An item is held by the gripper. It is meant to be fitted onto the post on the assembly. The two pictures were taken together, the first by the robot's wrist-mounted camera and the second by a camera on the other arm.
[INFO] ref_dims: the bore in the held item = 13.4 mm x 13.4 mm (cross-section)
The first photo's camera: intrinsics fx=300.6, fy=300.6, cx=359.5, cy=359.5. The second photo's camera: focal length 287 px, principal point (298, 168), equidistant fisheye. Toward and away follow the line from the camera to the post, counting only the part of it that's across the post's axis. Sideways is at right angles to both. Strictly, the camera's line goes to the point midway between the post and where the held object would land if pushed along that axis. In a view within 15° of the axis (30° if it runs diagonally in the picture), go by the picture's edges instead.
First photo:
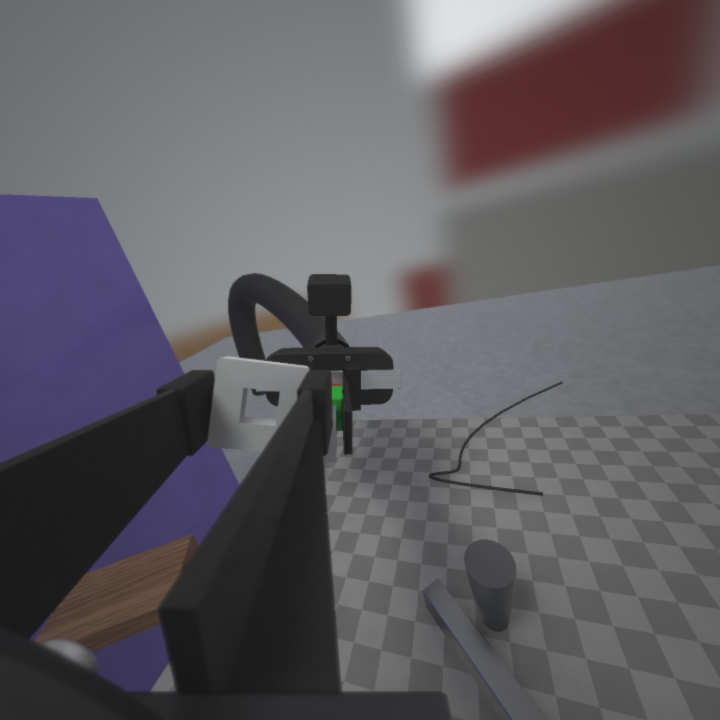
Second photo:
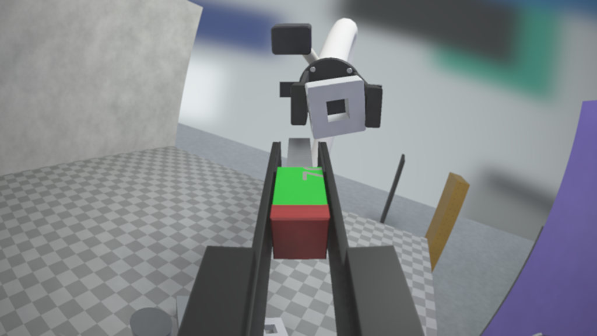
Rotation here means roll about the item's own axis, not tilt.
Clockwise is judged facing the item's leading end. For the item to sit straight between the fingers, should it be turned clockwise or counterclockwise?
clockwise

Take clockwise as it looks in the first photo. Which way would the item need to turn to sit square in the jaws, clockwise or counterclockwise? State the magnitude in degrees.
8° counterclockwise

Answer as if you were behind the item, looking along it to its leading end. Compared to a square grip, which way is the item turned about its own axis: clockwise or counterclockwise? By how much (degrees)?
8° clockwise

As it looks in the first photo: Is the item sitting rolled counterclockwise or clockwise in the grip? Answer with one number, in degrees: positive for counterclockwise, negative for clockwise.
-8
